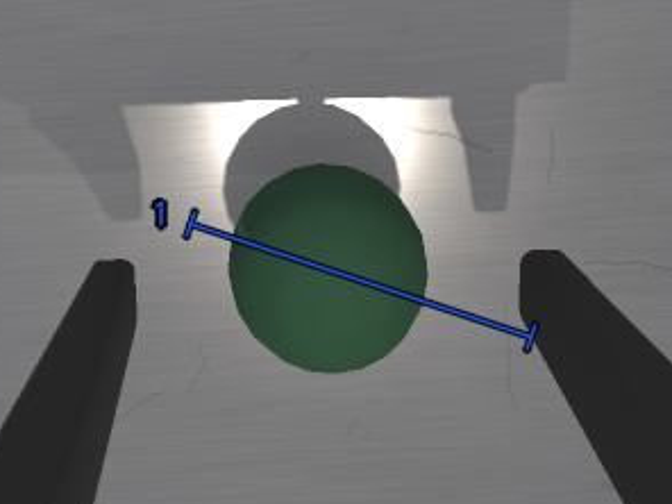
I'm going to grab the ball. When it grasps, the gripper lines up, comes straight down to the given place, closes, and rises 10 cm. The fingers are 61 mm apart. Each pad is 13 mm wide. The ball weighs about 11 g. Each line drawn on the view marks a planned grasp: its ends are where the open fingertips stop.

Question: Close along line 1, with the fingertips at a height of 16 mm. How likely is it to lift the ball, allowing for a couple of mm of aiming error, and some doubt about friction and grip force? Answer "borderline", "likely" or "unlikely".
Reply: likely
